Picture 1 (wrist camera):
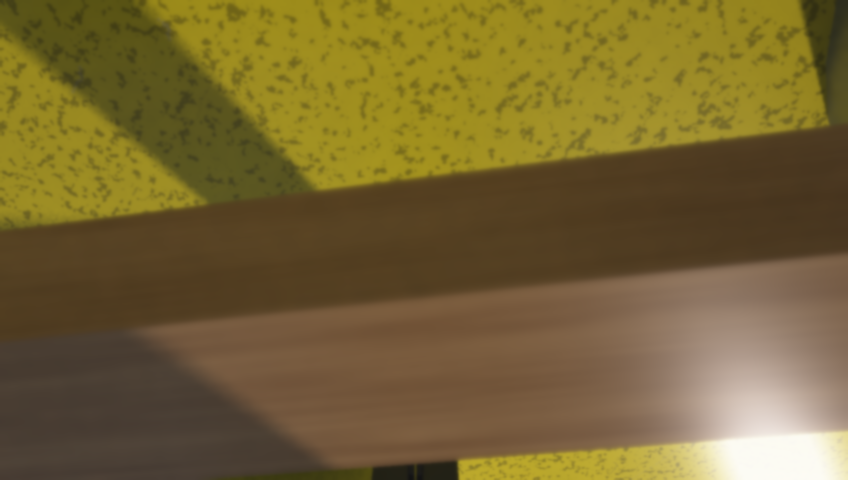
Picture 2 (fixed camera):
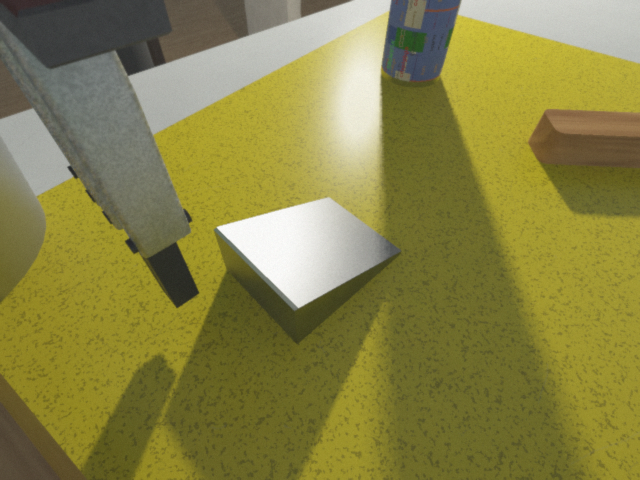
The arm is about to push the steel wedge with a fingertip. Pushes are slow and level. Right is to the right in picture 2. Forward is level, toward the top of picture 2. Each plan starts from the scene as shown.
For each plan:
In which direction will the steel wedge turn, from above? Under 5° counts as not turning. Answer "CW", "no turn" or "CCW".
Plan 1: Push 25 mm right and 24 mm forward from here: CW
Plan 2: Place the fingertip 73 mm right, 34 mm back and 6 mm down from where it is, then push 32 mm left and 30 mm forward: CW
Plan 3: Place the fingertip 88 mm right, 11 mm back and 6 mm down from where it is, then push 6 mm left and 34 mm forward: CCW
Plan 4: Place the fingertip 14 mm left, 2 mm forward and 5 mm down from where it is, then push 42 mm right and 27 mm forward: CW
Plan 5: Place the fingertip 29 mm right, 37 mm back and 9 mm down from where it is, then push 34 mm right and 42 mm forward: CCW
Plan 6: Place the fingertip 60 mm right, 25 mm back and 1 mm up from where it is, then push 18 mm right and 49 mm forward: CCW
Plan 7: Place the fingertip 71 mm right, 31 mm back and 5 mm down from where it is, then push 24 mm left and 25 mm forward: CW
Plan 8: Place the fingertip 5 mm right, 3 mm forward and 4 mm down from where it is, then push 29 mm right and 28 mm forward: CW
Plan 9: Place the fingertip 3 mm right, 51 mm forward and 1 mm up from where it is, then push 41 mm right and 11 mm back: CW
